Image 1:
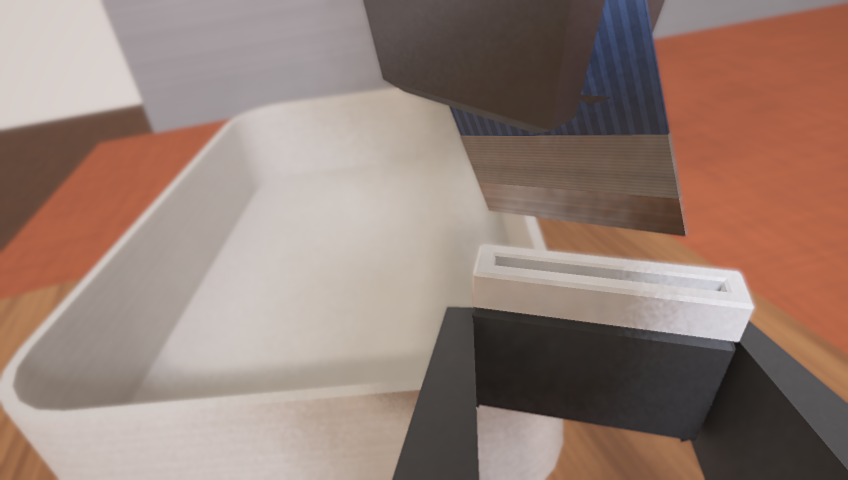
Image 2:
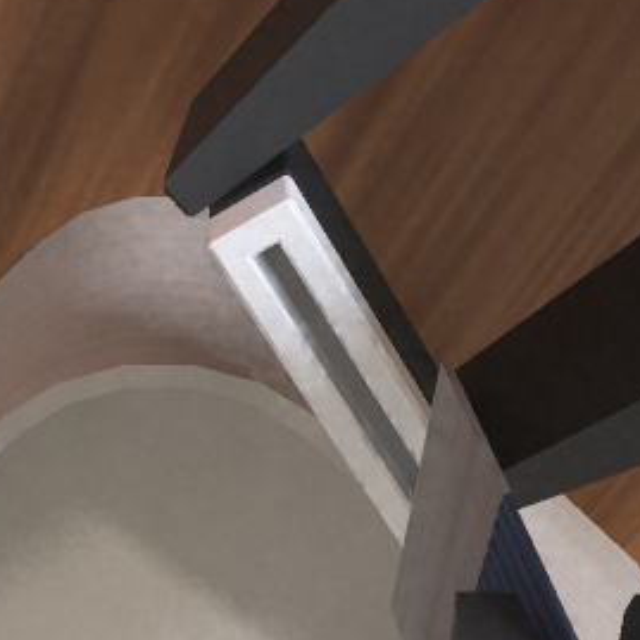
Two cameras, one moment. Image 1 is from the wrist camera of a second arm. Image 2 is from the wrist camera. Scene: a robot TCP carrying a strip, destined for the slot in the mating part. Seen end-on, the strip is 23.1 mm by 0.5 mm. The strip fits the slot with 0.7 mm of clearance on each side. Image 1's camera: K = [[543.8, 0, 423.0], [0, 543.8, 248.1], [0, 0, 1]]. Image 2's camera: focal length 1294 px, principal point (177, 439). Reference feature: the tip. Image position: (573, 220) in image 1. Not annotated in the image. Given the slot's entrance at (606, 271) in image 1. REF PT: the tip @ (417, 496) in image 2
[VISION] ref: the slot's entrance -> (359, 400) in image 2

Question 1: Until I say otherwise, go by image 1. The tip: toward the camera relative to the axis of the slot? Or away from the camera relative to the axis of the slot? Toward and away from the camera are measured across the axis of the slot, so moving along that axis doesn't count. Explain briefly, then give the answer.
Image 1: tip at (573, 220), slot at (606, 271)
Image 2: tip at (417, 496), slot at (359, 400)
Let g be the gap along the axis, d the offset away from image 1's camera, and s the offset to the right in image 1
s ≈ -4.2 mm
In image 1 it looks 4.5 mm out along the axis: 0.8 g + 0.59 d + 0.02 s = 4.5
In image 2 it looks 2.4 mm across the axis (right is positive): -0.98 d - 0.22 s = 2.4
Solving: g = 6.8 mm, d = -1.5 mm
=> Toward

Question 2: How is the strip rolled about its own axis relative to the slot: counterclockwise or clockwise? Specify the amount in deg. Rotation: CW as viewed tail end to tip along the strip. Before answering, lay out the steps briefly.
Across its tip, its midline runs from (492, 209) to (681, 234)
Matched to the slot, that would run from (472, 240) to (691, 196)
So it's rolled about 31° clockwise
=> Clockwise, 31°

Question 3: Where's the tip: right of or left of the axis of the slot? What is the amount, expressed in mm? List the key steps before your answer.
Tip at (573, 220), slot at (606, 271)
Gap along the axis ≈ 6.8 mm
Pushed straight in, it lands at (565, 272)
Its miss has a component of 40.1 px left
Scale that way ≈ 9.46 px/mm
Offset = 40.1 / 9.46 = 4.2 mm
=> Left, 4.2 mm

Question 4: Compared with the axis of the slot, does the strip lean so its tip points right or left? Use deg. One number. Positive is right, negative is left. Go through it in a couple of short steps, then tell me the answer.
Tip at (573, 220)
10 mm back along its center line: (547, 134)
If it were straight, that would be at (587, 129)
The difference has a component of 38.7 px left
At about 10.98 px/mm, that's 38.7 / 10.98 = 3.5 mm
Its tail end leans asin(3.5 / 10) = 20° that way, so its tip points right
=> 20
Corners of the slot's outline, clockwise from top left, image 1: (495, 253), (724, 279), (728, 290), (493, 263)
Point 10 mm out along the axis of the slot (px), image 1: (623, 192)
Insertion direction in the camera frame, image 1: [0.03, 0.81, 0.59]
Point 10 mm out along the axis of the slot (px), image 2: (374, 478)
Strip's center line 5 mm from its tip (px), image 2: (441, 558)
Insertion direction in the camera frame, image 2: [0.04, -0.49, 0.87]
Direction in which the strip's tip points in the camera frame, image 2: [-0.17, -0.72, 0.68]
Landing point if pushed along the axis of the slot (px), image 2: (404, 442)

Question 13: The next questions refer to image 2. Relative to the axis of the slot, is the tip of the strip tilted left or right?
Left

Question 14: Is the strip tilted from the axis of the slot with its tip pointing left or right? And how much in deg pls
Left, 7°
